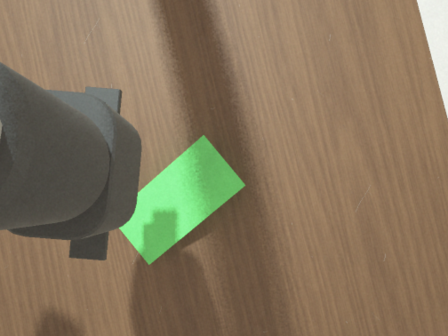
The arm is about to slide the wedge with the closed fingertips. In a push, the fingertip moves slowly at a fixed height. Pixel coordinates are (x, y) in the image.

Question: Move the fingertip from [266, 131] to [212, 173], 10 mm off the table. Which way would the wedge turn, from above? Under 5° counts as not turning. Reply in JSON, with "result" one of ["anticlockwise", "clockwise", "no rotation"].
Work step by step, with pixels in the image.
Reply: In the image, it goes mostly left.
The center of mass is at [189, 191].
The push's line passes through the center of mass.
Pushing left, through the center of mass, slides it with almost no turn.
Answer: {"result": "no rotation"}
